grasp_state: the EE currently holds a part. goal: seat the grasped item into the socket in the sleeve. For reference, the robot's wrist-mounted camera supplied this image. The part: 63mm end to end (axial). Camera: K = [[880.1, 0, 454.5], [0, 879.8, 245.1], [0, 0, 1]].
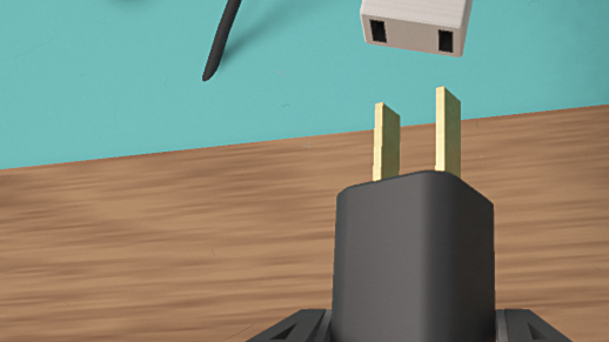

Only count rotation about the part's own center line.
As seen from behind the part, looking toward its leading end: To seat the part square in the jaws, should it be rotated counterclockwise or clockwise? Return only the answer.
clockwise

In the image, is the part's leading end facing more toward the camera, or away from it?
away

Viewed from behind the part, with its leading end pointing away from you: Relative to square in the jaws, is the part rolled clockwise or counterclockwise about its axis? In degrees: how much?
counterclockwise, 28°
